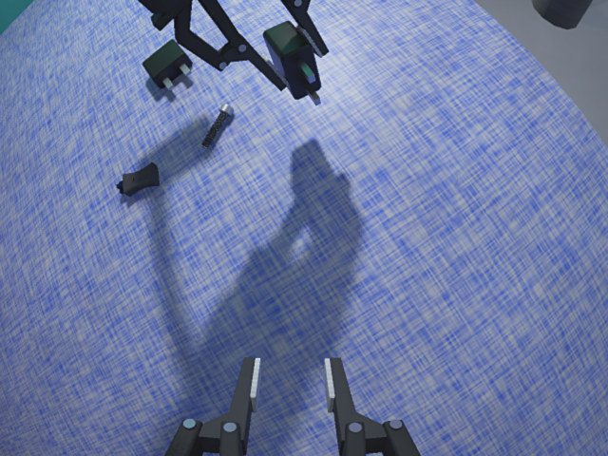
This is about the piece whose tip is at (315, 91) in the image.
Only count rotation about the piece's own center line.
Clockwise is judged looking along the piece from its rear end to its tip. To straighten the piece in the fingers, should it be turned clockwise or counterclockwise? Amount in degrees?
clockwise, 14°
